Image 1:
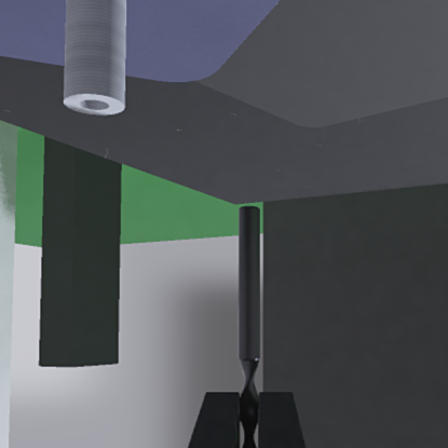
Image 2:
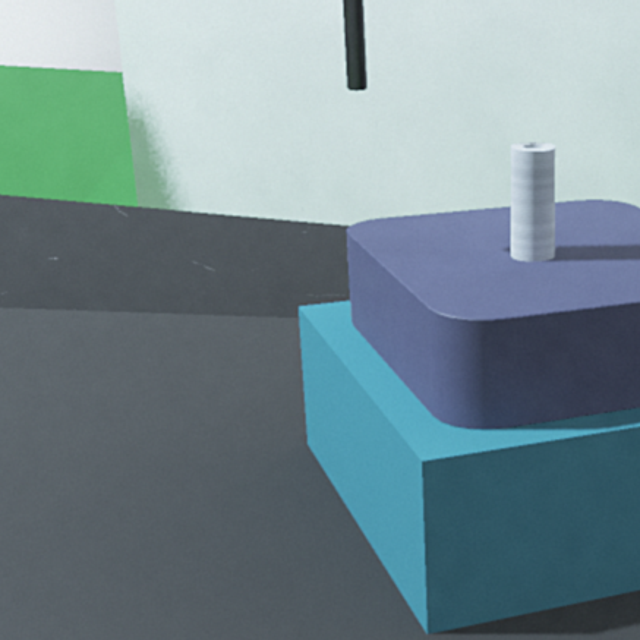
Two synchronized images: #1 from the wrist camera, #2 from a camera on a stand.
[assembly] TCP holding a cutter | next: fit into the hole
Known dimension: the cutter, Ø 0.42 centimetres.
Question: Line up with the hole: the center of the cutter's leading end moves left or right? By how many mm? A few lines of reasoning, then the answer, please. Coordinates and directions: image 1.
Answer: Leading end at [249, 207], hole at [94, 104]
Gap along the axis ≈ 10.6 mm
Pushed straight in, it lands at [249, 152]
Its miss has a component of 153.3 px right
Scale that way ≈ 5.86 px/mm
Offset = 153.3 / 5.86 = 26.2 mm
Answer: 26.2 mm left

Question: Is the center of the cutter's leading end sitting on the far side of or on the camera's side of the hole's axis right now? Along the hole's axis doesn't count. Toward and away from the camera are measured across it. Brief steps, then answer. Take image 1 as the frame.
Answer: Image 1: leading end at [249, 207], hole at [94, 104]
Image 2: leading end at [357, 89], hole at [533, 146]
Let g be the gap along the axis, d the offset away from image 1's camera, and s the offset to the right in image 1
s ≈ 26.1 mm
In image 1 it looks 16.4 mm out along the axis: 0.94 g + 0.33 d - 0.04 s = 16.4
In image 2 it looks -34.8 mm across the axis (right is positive): -0.61 d - 0.79 s = -34.8
Solving: g = 10.4 mm, d = 23.2 mm
Answer: far side

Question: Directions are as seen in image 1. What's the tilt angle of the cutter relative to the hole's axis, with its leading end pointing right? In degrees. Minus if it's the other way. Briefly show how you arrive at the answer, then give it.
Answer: Leading end at [249, 207]
30 mm back along its center line: [249, 365]
If it were straight, that would be at [249, 365]
The difference has a component of 0.0 px left
At about 5.29 px/mm, that's 0.0 / 5.29 = 0.0 mm
Its tail end leans asin(0.0 / 30) = 0° that way
Answer: 0
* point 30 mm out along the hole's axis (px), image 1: [90, 303]
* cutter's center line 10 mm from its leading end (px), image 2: [354, 37]
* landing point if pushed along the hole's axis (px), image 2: [359, 143]
